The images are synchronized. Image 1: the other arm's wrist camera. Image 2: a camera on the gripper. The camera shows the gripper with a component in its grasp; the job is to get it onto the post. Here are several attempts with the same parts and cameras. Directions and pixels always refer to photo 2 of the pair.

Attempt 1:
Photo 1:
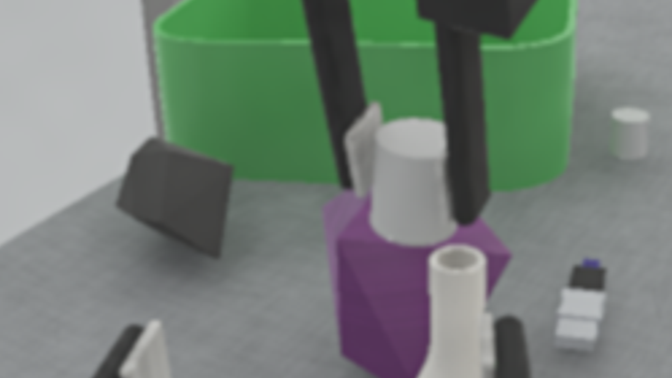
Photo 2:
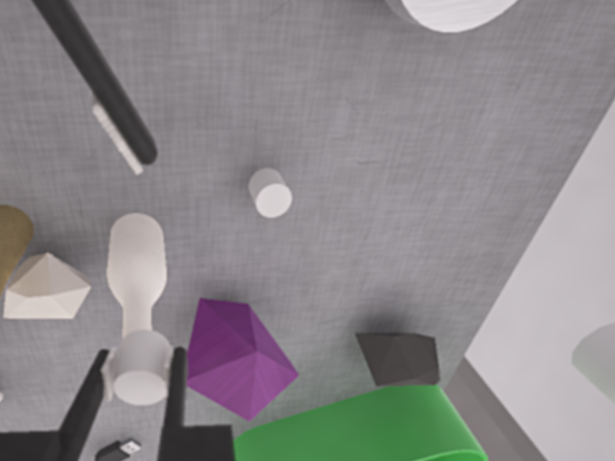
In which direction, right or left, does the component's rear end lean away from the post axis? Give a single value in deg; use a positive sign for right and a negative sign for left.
-6

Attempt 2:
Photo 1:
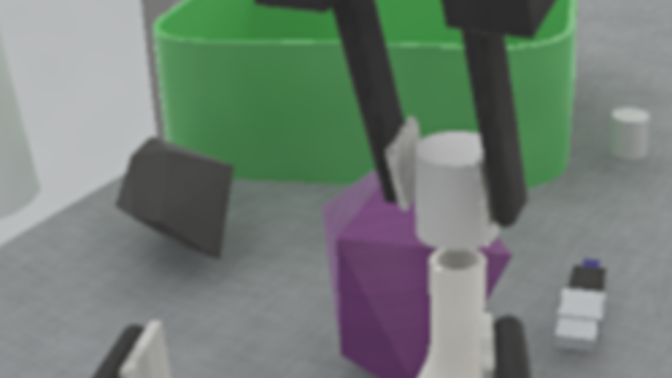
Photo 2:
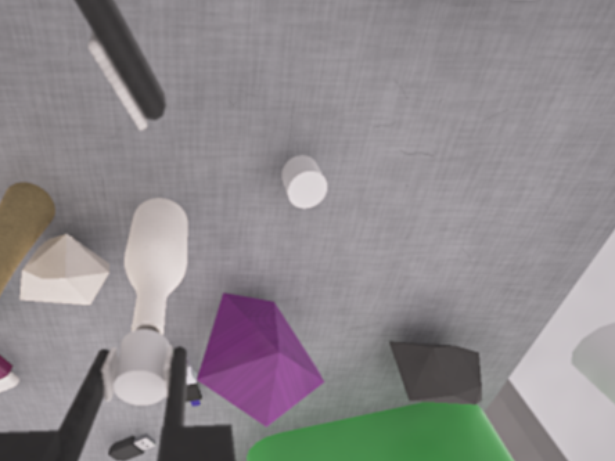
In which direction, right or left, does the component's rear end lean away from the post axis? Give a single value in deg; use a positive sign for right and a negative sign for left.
0
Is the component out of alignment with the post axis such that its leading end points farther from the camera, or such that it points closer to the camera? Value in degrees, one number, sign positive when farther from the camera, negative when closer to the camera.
0

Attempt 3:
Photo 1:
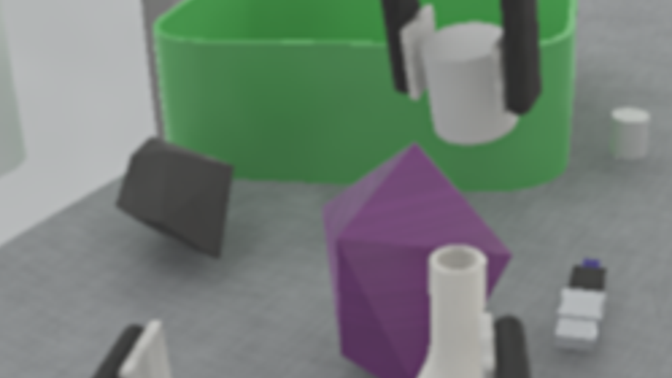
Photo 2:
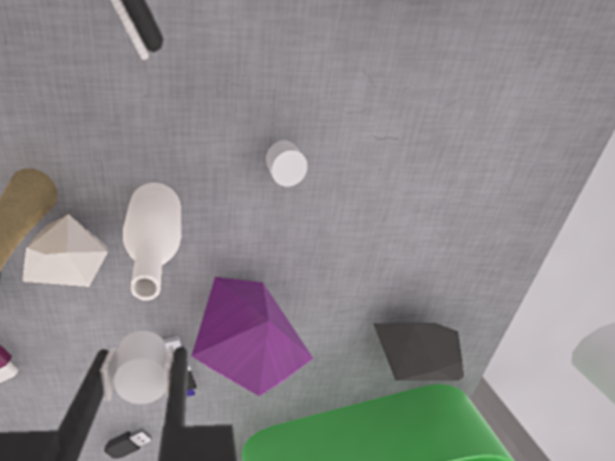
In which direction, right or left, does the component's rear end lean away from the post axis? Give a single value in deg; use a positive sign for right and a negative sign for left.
+1
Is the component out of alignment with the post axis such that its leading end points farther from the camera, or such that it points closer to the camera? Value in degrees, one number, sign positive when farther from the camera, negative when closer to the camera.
+11
